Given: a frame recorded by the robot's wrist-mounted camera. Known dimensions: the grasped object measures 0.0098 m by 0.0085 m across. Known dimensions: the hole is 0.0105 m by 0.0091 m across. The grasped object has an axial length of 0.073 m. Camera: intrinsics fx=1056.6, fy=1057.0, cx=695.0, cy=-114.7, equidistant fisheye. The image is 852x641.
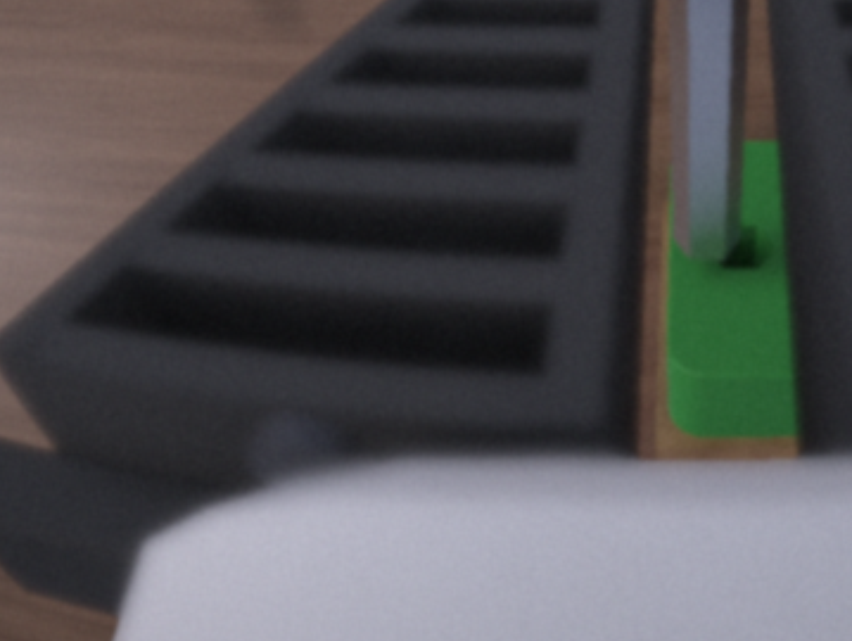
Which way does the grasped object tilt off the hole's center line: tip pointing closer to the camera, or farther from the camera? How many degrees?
Farther, 1 degree
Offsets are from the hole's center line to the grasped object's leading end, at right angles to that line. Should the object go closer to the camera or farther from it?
Farther
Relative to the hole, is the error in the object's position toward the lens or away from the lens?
Toward the lens
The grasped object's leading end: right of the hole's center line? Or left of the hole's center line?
Left
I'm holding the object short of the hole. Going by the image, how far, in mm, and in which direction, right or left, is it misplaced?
5.1 mm, left
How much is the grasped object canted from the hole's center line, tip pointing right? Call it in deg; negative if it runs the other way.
0
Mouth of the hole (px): [740, 246]
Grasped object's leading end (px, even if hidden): [706, 240]
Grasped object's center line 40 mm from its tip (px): [709, 24]
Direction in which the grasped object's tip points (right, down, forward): [0.00, 0.87, 0.49]
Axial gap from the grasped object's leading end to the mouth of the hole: 4.0 mm
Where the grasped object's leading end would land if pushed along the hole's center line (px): [706, 257]
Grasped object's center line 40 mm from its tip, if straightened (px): [708, 22]
